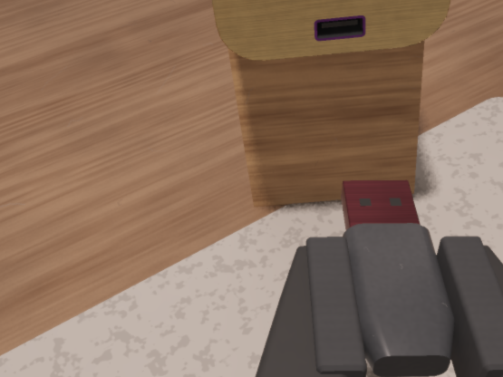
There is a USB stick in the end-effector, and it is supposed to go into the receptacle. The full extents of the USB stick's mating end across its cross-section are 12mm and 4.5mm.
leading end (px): x=374, y=188
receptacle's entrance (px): x=340, y=28
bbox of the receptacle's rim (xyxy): [316, 17, 363, 38]
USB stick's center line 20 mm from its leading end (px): x=392, y=276
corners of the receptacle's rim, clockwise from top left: x=316, y=22, x=363, y=17, x=363, y=34, x=317, y=38
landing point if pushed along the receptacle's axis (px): x=337, y=26

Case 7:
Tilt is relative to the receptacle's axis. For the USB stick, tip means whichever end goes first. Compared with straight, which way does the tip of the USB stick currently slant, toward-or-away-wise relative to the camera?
Toward the camera

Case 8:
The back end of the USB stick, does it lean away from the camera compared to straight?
Yes

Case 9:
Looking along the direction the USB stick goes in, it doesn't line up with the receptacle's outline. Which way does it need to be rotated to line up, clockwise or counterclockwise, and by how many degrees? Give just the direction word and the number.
counterclockwise 6

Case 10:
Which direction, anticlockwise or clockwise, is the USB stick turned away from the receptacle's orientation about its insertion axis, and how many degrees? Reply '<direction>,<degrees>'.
clockwise,6

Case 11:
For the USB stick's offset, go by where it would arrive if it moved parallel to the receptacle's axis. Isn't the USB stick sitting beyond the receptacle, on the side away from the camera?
No

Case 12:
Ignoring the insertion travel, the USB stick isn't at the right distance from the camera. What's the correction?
Move it farther from the camera.
